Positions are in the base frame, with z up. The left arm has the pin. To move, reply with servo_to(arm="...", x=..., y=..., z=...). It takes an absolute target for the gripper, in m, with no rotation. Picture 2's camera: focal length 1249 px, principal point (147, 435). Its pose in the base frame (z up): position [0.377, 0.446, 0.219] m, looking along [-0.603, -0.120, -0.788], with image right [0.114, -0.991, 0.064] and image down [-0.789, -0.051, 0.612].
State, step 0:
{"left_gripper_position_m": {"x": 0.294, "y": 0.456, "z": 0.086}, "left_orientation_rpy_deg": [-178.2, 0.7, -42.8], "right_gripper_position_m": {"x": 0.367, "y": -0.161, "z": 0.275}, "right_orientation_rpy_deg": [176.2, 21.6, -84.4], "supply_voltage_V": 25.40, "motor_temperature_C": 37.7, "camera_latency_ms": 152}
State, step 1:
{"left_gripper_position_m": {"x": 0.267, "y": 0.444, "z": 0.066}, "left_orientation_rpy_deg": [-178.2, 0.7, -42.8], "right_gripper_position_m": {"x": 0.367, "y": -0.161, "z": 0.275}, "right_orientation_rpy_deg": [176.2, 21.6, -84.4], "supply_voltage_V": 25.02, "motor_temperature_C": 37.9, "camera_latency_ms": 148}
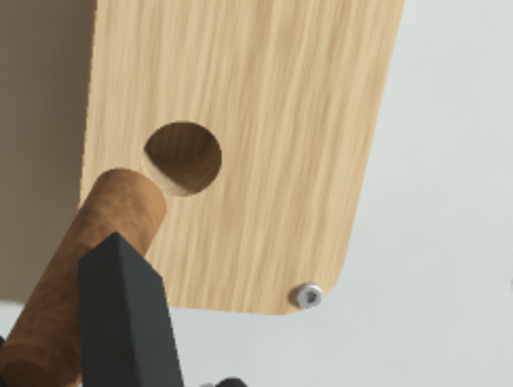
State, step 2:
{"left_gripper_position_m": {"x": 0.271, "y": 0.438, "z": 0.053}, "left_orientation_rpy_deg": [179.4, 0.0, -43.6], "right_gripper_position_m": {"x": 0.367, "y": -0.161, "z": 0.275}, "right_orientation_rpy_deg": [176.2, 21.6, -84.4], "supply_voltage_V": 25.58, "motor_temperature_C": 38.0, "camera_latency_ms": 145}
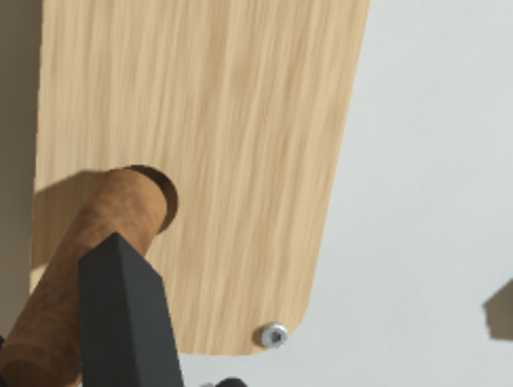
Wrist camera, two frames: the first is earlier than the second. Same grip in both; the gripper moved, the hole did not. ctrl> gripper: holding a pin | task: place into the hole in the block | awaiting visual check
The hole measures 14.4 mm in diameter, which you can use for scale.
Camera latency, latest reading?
145 ms
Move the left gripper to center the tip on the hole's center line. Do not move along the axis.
servo_to(arm="left", x=0.268, y=0.437, z=0.053)
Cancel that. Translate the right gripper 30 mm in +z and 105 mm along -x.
servo_to(arm="right", x=0.262, y=-0.161, z=0.305)
